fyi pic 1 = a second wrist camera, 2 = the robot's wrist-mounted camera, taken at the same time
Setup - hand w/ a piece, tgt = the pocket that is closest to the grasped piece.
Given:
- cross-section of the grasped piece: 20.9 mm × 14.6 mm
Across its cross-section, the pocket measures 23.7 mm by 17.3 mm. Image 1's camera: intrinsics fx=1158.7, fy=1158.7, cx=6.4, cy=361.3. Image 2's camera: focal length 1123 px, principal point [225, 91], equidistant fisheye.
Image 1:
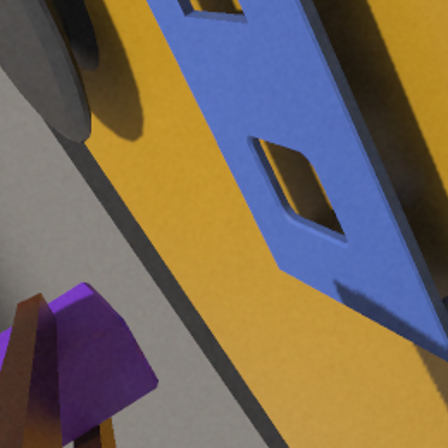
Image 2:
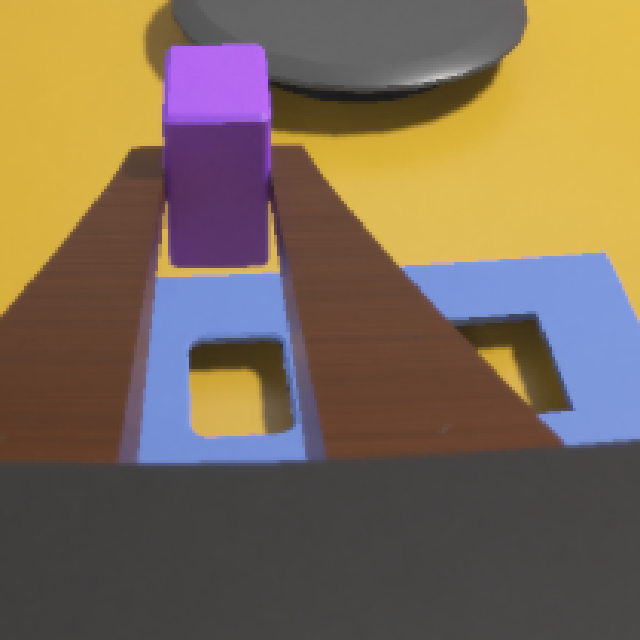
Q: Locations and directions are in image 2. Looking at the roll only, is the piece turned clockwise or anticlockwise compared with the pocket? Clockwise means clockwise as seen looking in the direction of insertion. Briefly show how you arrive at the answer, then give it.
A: Across its leading end, its midline runs from [175, 228] to [260, 226]
Matched to the pocket, that would run from [175, 229] to [260, 225]
So it's rolled about 2° clockwise
=> Clockwise
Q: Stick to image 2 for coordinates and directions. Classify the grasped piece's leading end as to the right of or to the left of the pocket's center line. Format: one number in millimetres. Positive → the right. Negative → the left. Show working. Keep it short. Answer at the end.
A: Leading end at [218, 227], pocket at [239, 382]
Gap along the axis ≈ 37.2 mm
Pushed straight in, it lands at [221, 394]
Its miss has a component of 18.1 px to the left
Scale that way ≈ 5.76 px/mm
Offset = 18.1 / 5.76 = 3.1 mm
=> -3.1
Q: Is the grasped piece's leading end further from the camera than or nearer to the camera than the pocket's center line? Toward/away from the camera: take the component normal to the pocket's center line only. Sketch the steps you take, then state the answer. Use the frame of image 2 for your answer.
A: Image 2: leading end at [218, 227], pocket at [239, 382]
Image 1: leading end at [122, 330], pocket at [295, 190]
Let g be the gap along the axis, d the offset away from image 2's camera, and s the offset to the right in image 2
s ≈ -3.1 mm
In image 2 it looks 23.5 mm out along the axis: 0.69 g + 0.72 d + 0.01 s = 23.5
In image 1 it looks 35.2 mm out along the axis: 0.96 g + 0.26 d - 0.13 s = 35.2
Solving: g = 37.0 mm, d = -2.8 mm
=> Nearer
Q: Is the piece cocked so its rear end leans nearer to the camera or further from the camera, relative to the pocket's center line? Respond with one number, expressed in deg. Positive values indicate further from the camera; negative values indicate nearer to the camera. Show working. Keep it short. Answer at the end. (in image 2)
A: Leading end at [218, 227]
20 mm back along its center line: [216, 115]
If it were straight, that would be at [216, 117]
The difference has a component of 1.4 px further from the camera
At about 3.83 px/mm, that's 1.4 / 3.83 = 0.4 mm
Its rear end leans asin(0.4 / 20) = 1° that way, so its leading end points nearer to the camera
=> 1
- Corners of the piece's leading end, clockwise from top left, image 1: [88, 282], [124, 319], [159, 382], [121, 340]
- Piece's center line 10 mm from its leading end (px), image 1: [71, 362]
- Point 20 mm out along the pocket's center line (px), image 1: [195, 254]
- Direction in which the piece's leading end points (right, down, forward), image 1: [0.85, -0.53, 0.00]
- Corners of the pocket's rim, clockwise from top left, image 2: [187, 337], [282, 333], [295, 430], [191, 435]
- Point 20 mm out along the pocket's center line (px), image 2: [238, 298]
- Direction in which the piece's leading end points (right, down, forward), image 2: [0.01, 0.86, 0.51]
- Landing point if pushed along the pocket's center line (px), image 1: [310, 210]
